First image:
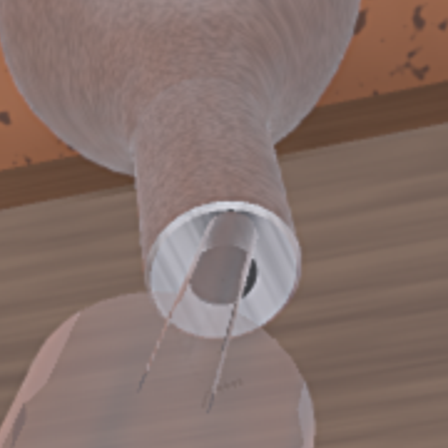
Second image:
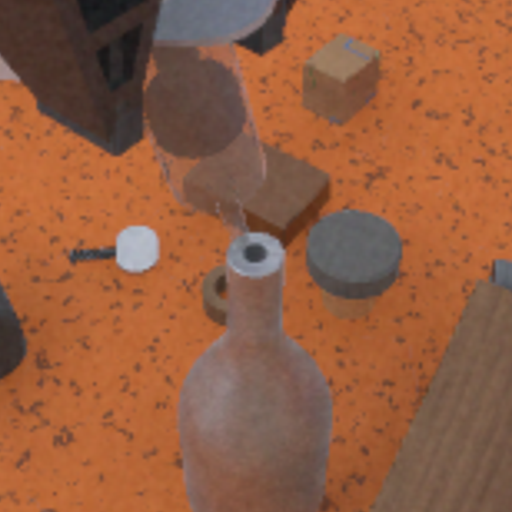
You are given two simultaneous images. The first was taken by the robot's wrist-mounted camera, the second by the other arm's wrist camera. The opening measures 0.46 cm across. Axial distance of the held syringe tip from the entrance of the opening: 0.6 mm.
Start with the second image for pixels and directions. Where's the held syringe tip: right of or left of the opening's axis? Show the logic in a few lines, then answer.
Tip at [241, 242], opening at [255, 253]
Gap along the axis ≈ 0.6 mm
Pushed straight in, it lands at [241, 244]
Its miss has a component of 13.7 px left
Scale that way ≈ 5.52 px/mm
Offset = 13.7 / 5.52 = 2.5 mm
Answer: left
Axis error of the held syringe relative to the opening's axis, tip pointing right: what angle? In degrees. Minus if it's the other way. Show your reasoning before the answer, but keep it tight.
Tip at [241, 242]
50 mm back along its center line: [181, 70]
If it were straight, that would be at [238, 22]
The difference has a component of 56.4 px left
At about 6.99 px/mm, that's 56.4 / 6.99 = 8.1 mm
Its back end leans asin(8.1 / 50) = 9° that way, so its tip points right
Answer: +9
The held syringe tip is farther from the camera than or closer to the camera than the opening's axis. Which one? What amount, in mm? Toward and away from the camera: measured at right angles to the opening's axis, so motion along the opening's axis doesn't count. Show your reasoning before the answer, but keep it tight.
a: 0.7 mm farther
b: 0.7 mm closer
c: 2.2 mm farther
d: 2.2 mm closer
The second image: tip at [241, 242], opening at [255, 253]
The first image: tip at [231, 235], opening at [223, 275]
Let g be the gap along the axis, d the offset away from the second image's camera, and s the offset to the right in the second image
s ≈ -2.5 mm
In the second image it looks 2.0 mm out along the axis: 0.64 g + 0.77 d + 0.01 s = 2.0
In the first image it looks -2.5 mm out along the axis: 0.5 g - 0.36 d + 0.79 s = -2.5
Solving: g = 0.5 mm, d = 2.2 mm
Answer: c
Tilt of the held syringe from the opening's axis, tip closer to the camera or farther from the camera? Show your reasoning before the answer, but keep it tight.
If it were straight, the held syringe would be seen about 41° from end-on
It's seen about 31° from end-on
Its back end leans 41 - 31 = 10° closer to the camera, so its tip points farther from the camera
Answer: farther
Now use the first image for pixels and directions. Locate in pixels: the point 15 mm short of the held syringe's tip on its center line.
[191, 349]
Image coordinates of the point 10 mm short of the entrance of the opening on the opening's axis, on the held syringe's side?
[236, 354]
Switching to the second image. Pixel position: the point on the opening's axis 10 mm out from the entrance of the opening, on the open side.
[255, 216]
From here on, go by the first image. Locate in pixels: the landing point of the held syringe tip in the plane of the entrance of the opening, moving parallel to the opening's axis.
[230, 231]
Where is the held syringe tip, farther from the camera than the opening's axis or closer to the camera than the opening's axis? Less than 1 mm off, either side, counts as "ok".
closer
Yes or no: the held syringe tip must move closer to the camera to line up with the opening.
no
